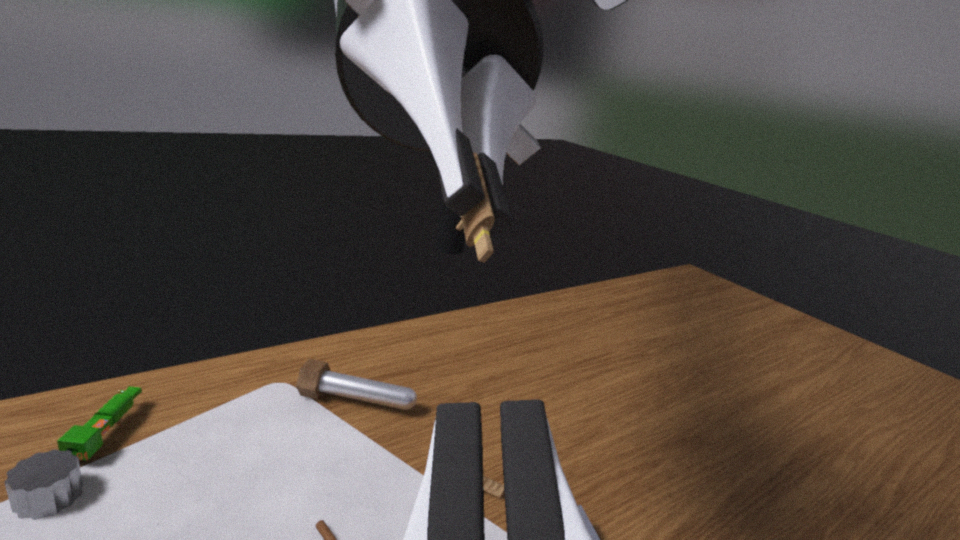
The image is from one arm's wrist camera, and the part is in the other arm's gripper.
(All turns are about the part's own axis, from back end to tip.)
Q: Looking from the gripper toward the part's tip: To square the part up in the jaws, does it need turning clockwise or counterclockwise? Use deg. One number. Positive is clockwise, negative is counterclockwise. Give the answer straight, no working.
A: -17
